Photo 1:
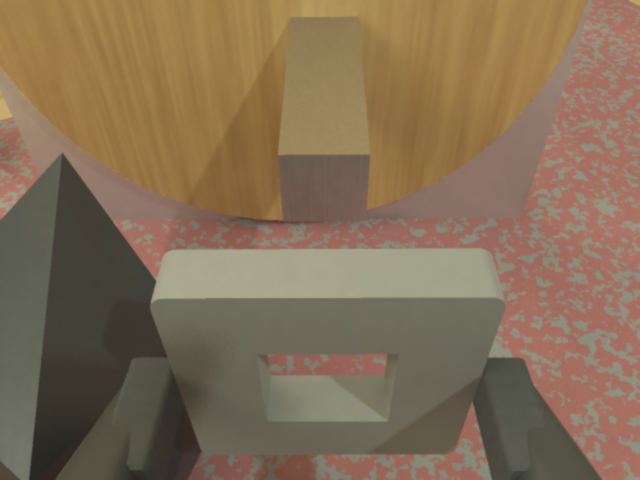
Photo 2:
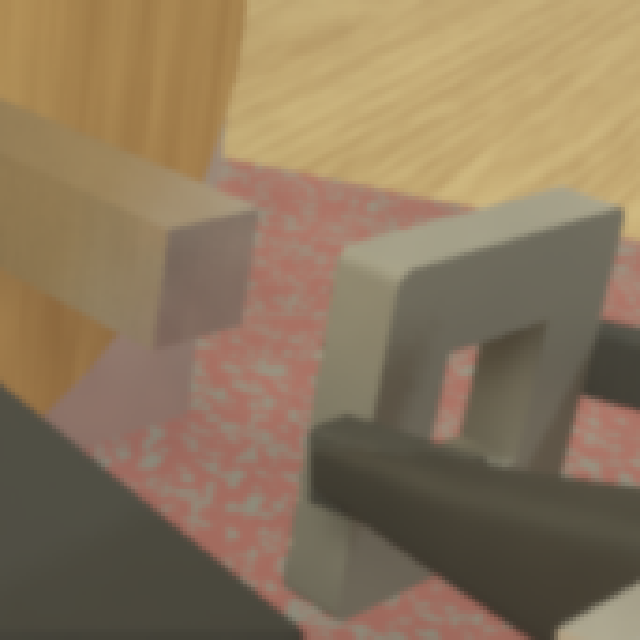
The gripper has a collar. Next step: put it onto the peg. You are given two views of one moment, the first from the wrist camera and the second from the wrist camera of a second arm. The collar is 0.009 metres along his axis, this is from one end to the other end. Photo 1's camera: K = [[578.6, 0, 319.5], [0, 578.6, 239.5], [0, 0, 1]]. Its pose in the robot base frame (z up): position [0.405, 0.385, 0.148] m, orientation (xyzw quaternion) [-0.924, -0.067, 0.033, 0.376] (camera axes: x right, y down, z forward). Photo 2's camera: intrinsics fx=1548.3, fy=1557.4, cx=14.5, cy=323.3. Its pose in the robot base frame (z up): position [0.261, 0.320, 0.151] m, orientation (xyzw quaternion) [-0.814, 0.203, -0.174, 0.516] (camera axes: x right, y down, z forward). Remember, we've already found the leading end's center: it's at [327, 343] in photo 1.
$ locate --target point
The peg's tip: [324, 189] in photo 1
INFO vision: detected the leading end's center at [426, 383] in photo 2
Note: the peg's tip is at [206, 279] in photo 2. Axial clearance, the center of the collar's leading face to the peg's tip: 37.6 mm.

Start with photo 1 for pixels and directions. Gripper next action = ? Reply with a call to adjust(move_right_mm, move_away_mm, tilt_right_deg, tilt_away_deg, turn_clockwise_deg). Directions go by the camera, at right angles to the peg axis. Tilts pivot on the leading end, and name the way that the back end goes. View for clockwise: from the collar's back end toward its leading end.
adjust(-0.5, -0.1, 0, 0, 0)
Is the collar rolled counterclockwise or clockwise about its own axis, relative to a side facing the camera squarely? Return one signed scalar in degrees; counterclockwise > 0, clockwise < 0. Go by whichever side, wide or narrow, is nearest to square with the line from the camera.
0
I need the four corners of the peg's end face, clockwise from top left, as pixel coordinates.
[277, 154], [370, 154], [366, 221], [283, 221]
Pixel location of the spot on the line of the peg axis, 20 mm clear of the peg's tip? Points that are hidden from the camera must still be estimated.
[324, 261]
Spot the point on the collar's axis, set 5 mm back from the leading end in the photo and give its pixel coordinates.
[327, 370]
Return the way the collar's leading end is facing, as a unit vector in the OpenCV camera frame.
[0.00, -0.72, 0.70]
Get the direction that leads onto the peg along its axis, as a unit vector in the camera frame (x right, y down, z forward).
[0.01, -0.72, 0.70]
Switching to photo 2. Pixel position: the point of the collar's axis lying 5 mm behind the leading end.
[460, 399]
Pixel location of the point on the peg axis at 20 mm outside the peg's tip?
[315, 331]
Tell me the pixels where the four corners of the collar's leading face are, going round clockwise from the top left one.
[337, 245], [567, 183], [496, 491], [278, 592]
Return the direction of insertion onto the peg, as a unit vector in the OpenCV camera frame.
[-0.63, -0.36, 0.69]
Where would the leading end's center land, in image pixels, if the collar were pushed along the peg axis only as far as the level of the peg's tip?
[209, 278]
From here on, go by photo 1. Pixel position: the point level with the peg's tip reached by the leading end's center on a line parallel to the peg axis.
[326, 190]
